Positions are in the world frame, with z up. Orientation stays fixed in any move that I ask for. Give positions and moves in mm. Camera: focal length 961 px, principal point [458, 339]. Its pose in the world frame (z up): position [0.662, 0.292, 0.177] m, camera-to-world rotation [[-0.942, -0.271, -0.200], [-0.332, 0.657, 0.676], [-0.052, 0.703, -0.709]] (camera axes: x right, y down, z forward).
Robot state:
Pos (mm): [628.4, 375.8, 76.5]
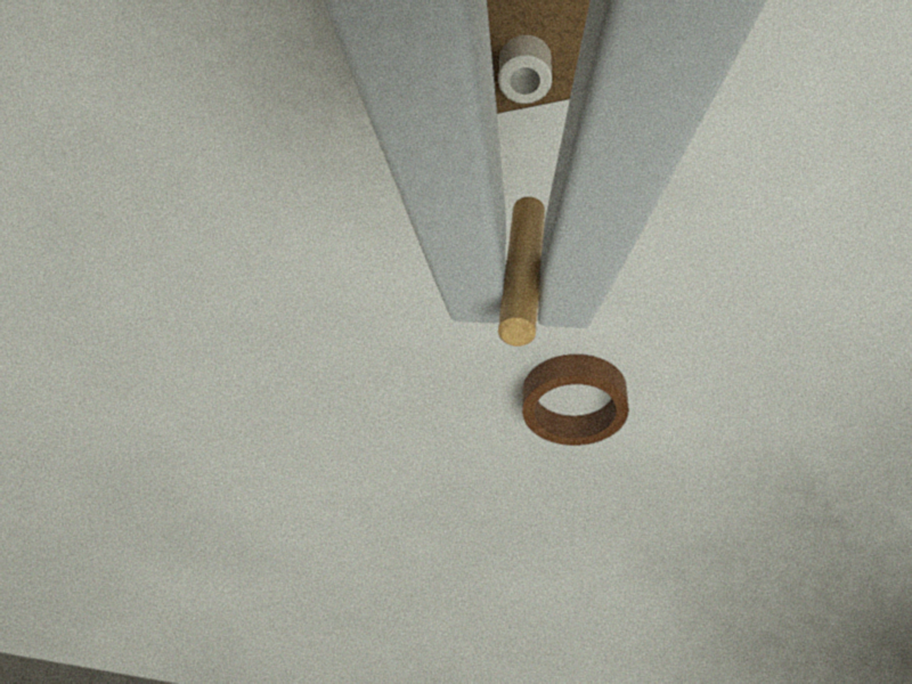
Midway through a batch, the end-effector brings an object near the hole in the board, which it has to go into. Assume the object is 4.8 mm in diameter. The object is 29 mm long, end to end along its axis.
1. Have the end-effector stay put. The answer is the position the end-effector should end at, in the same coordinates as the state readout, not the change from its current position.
[628.4, 375.8, 76.5]

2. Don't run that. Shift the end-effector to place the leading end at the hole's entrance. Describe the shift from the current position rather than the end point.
[2.1, -3.5, -29.6]
